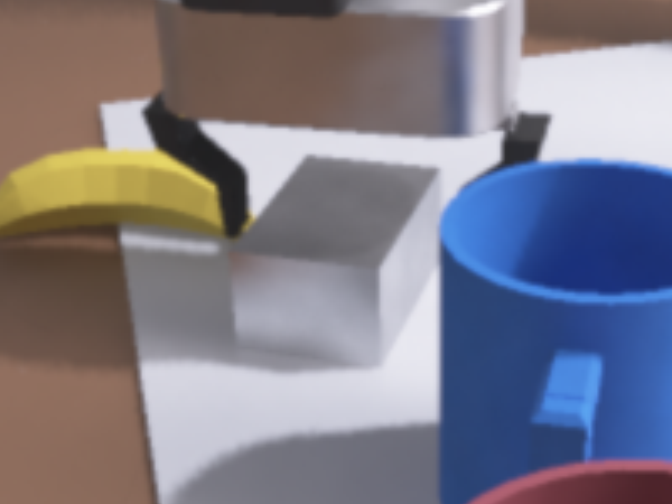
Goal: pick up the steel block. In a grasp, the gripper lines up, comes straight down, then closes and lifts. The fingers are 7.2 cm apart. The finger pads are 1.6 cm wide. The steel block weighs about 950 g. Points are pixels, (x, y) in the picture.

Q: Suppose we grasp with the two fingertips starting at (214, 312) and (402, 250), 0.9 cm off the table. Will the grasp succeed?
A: No
